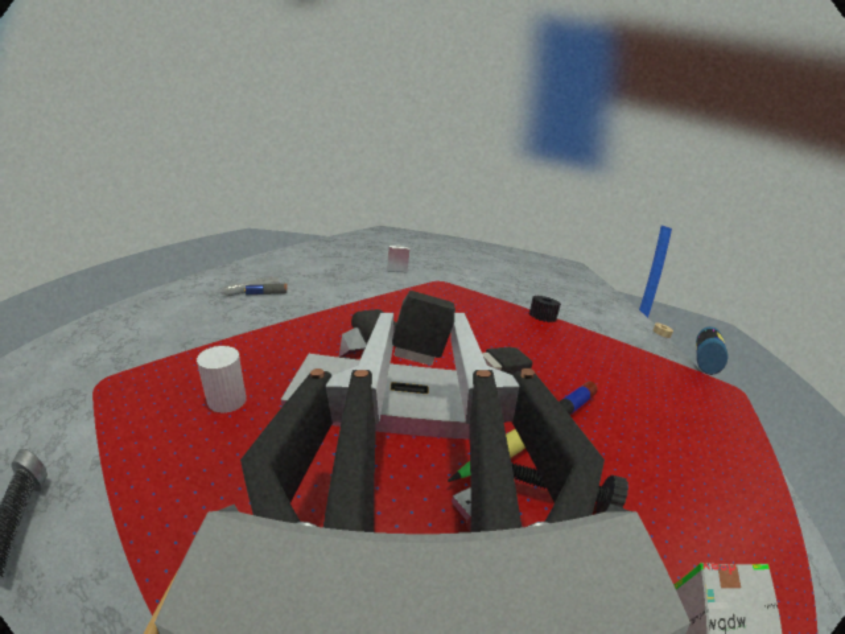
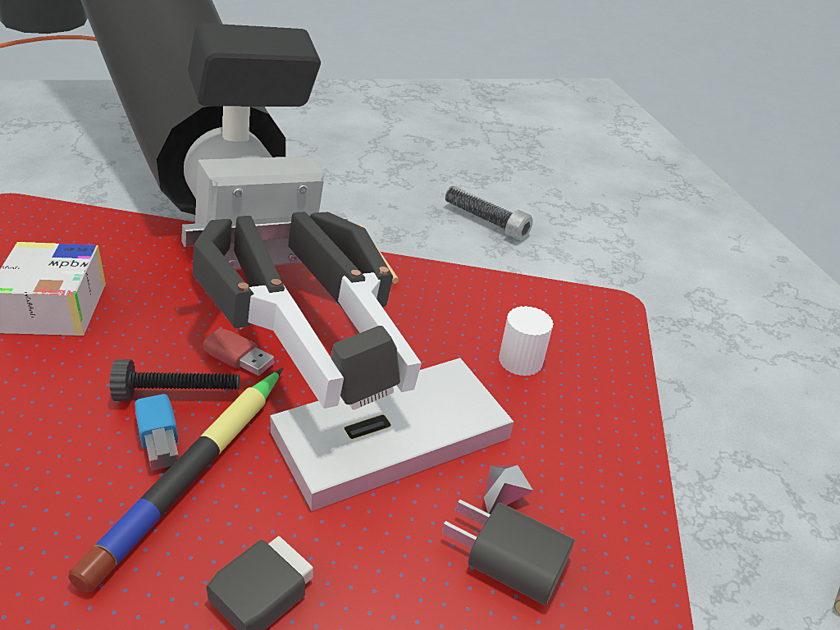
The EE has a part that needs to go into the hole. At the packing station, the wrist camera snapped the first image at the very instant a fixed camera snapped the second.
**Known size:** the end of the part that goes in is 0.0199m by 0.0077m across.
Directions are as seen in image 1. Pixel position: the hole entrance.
(409, 387)

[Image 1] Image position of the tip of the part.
(413, 357)

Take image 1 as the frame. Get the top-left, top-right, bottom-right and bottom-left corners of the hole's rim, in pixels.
(391, 381), (428, 385), (428, 394), (390, 390)

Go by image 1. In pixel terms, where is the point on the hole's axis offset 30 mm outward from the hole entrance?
(415, 337)

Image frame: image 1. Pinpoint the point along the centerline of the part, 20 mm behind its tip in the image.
(424, 322)

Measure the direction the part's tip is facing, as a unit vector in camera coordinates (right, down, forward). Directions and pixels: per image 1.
[-0.28, 0.88, 0.37]

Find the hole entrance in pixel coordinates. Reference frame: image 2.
(367, 426)

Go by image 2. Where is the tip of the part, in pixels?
(370, 396)

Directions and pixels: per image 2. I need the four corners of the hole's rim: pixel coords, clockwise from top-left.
(343, 427), (383, 414), (391, 426), (350, 439)

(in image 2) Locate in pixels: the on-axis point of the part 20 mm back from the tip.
(365, 363)

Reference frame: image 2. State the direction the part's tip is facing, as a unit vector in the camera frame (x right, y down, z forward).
[0.05, 0.74, 0.67]

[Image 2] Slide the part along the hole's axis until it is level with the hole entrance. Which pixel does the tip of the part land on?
(367, 426)

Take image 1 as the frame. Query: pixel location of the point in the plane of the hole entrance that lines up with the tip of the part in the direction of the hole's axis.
(409, 387)

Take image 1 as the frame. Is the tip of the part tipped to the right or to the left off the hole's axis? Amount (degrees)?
9.3° left

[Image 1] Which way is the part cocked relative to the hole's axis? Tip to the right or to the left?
left

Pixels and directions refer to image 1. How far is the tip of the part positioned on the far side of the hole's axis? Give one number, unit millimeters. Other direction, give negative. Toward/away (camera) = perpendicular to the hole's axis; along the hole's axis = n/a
0.1

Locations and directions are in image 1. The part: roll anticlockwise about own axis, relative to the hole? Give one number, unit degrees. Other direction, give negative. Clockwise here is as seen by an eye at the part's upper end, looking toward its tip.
-0.4

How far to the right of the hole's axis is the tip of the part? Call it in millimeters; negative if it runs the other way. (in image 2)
0.1
